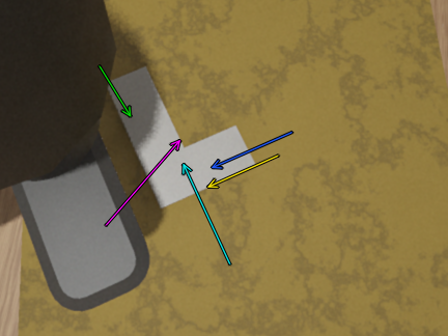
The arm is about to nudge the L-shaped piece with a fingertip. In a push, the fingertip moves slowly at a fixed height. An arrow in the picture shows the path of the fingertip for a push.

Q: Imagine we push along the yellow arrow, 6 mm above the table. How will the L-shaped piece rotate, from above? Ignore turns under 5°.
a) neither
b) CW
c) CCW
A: b

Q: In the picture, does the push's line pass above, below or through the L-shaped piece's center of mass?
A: Below it

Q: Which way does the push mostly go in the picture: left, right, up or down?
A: left
